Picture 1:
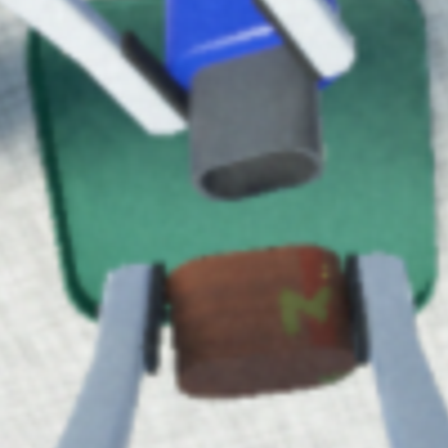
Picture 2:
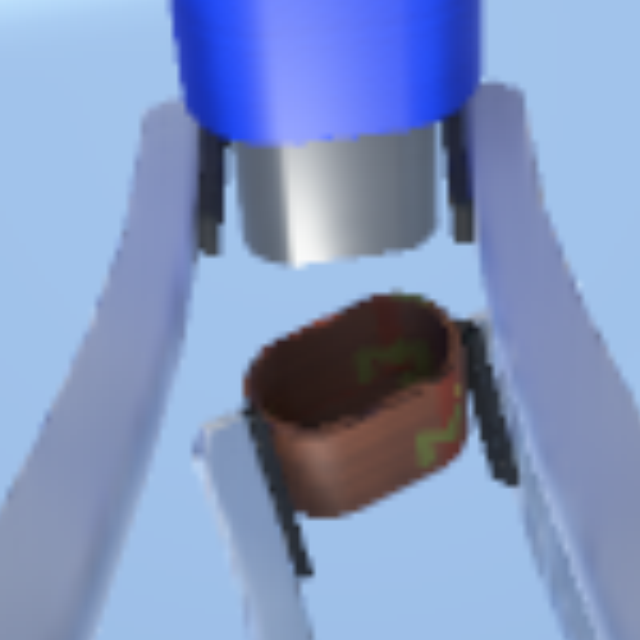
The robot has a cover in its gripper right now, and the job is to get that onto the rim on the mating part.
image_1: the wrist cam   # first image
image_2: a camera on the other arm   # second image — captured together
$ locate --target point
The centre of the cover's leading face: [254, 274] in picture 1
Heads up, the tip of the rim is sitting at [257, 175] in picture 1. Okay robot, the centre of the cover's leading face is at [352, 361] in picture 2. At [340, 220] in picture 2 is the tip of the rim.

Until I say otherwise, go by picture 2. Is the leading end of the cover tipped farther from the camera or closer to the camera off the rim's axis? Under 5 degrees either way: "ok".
ok
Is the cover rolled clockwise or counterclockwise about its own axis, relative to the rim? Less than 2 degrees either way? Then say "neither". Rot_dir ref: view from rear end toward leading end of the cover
clockwise
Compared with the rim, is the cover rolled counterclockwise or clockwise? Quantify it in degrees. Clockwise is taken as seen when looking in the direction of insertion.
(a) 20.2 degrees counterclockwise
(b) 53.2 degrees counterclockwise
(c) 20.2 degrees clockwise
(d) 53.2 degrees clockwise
c
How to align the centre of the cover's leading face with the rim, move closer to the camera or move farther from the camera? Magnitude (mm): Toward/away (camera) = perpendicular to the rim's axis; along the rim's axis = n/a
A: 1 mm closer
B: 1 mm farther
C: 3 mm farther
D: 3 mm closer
C
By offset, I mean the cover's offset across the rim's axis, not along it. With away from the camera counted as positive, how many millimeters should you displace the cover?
3 mm
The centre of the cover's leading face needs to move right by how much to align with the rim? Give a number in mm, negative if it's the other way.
0
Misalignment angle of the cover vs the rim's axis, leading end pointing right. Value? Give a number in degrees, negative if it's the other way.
-4.1
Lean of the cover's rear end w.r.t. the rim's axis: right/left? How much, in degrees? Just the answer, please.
4.1 degrees right
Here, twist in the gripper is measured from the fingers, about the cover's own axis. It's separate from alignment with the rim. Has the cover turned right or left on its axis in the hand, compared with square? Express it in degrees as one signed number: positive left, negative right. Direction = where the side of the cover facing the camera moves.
0.0
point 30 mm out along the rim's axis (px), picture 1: [268, 390]
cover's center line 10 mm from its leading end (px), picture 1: [263, 349]
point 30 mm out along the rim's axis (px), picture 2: [353, 431]
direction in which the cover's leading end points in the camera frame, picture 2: [-0.12, -0.77, -0.62]
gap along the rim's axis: 16 mm
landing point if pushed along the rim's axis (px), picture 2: [345, 242]
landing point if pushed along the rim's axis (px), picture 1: [249, 164]
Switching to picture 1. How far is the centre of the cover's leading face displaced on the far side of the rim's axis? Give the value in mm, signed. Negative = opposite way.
-3
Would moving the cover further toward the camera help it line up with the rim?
No
